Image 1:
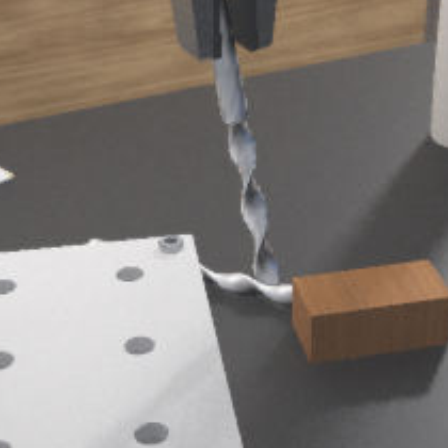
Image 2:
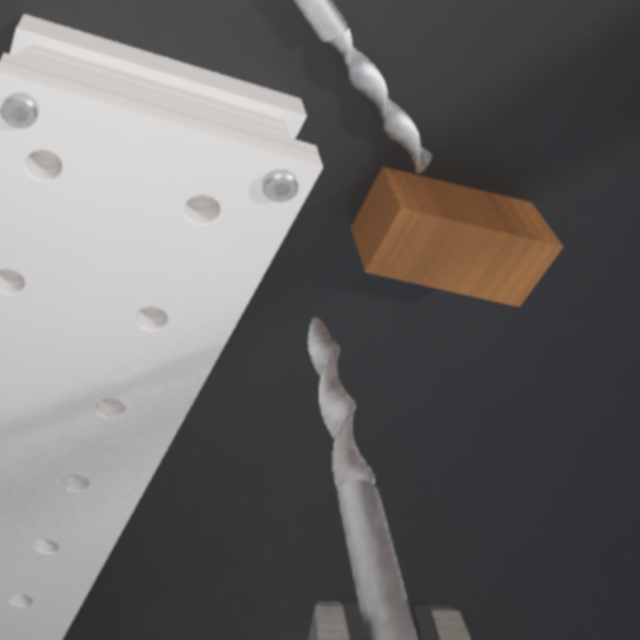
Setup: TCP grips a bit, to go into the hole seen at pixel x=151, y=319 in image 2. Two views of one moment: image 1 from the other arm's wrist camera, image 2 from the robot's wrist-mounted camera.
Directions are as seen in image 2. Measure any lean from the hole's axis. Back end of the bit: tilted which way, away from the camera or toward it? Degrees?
Toward the camera, 14°
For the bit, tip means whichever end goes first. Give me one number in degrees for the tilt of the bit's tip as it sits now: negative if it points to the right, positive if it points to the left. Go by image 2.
-2°
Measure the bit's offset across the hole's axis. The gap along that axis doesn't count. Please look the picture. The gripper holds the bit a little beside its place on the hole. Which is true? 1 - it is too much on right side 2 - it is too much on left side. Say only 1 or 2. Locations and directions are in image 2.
1
